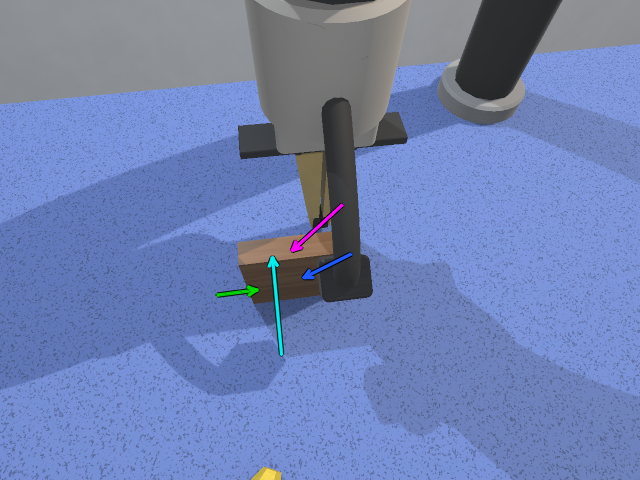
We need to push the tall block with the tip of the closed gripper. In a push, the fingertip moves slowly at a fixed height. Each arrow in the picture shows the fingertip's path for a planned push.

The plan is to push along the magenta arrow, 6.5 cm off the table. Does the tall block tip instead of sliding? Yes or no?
Yes

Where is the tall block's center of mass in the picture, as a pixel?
(292, 270)
